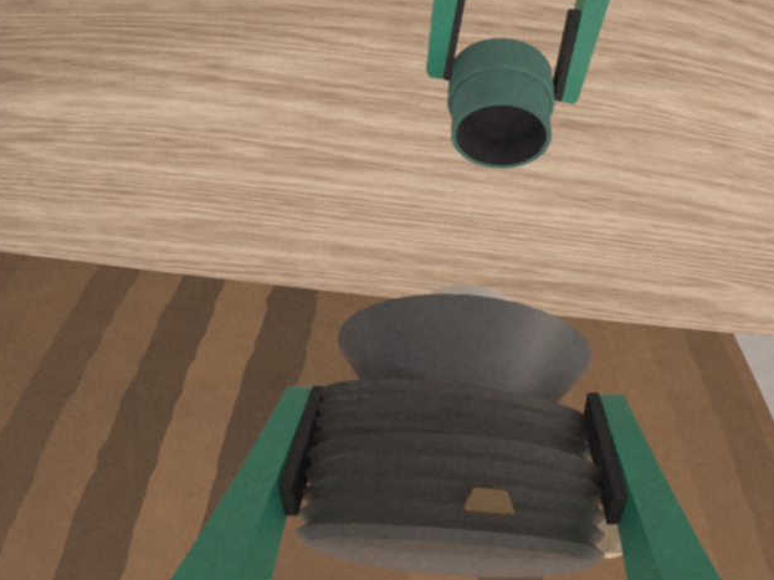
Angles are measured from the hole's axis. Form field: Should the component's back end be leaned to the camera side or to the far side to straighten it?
The back end should be leaned 4° to the far side.
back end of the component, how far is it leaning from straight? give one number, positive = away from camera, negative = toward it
-4°
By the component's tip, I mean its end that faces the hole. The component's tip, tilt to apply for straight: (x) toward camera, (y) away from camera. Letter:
x
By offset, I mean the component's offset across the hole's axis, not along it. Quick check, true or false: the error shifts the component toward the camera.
True
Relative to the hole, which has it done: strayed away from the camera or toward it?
toward
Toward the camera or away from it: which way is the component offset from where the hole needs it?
Toward
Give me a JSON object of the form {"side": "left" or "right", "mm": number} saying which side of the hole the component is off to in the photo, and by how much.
{"side": "left", "mm": 7}
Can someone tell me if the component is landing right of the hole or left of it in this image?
It's landing left of it.
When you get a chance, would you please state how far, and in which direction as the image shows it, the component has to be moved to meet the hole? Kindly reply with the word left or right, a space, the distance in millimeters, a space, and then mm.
right 7 mm
